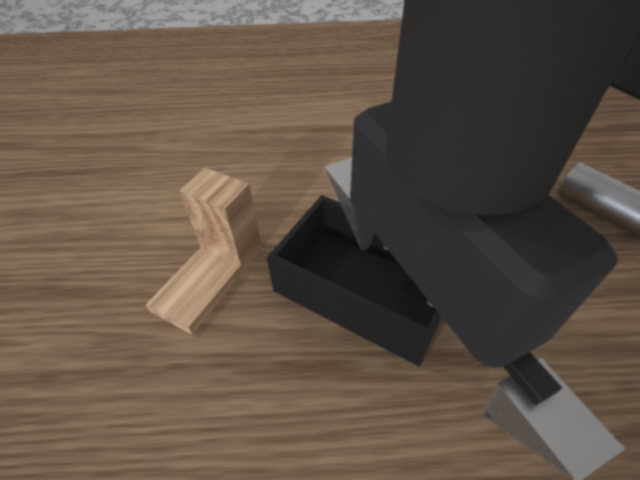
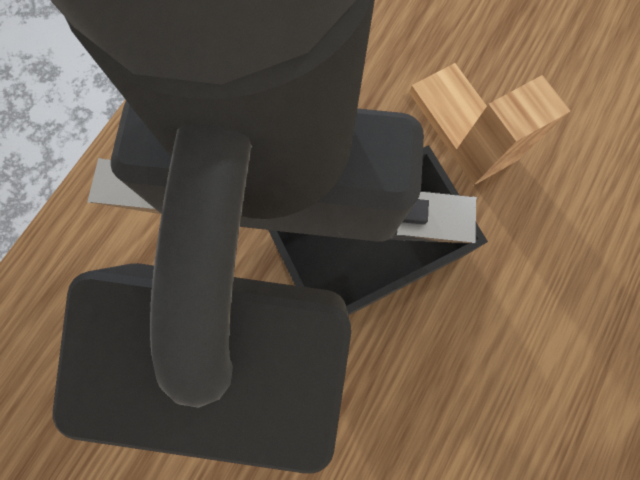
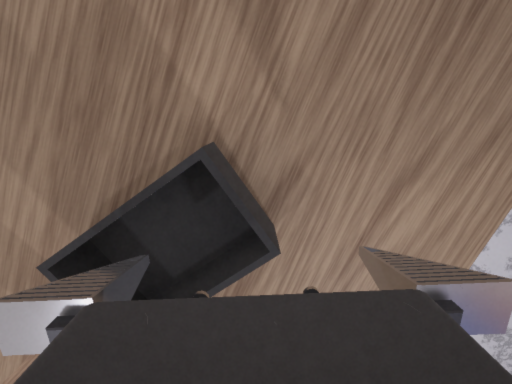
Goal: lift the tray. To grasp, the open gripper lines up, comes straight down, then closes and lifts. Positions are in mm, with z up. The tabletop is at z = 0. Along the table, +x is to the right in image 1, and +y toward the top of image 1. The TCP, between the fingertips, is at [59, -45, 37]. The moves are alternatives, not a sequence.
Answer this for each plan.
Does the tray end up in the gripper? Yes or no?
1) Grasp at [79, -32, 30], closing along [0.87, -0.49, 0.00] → Yes
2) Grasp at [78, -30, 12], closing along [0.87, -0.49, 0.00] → Yes
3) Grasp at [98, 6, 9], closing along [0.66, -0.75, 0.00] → No
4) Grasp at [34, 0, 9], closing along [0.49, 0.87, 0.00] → Yes
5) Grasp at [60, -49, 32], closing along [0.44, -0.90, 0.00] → Yes
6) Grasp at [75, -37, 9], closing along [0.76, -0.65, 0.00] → Yes
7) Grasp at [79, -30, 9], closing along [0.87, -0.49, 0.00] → Yes
